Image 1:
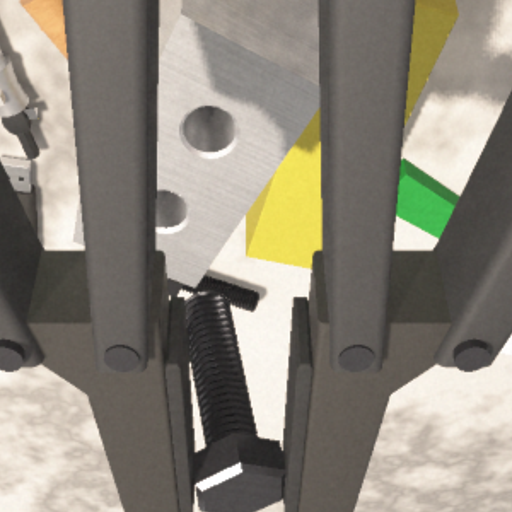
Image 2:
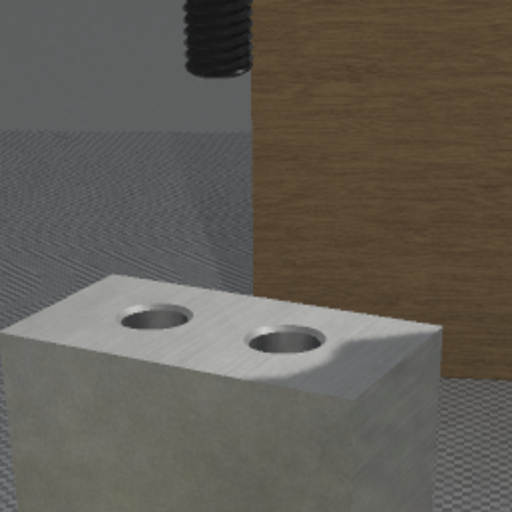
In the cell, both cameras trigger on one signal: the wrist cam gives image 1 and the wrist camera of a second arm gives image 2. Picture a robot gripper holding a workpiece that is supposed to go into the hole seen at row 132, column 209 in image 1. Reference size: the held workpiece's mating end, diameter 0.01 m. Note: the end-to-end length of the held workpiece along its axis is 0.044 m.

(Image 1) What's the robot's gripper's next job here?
Swing the workpiece's rear end 10° left, pivoting on its tip. Shift the workpiece 9.4 mm toward the camera. Then push it straight in.
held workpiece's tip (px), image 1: [205, 307]
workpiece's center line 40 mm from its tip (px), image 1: [238, 476]
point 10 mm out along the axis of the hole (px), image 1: [208, 163]
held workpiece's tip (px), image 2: [219, 67]
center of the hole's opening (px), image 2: [284, 339]
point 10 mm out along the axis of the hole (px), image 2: [284, 277]
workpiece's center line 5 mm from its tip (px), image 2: [218, 32]
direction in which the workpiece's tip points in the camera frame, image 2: [0.04, 0.78, 0.62]
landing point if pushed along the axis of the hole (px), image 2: [225, 339]
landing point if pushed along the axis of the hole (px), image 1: [209, 169]

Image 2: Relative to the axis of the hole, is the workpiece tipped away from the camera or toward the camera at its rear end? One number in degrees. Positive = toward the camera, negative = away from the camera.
10

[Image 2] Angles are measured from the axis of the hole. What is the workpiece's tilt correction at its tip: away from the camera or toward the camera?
The tip needs 10° toward the camera.
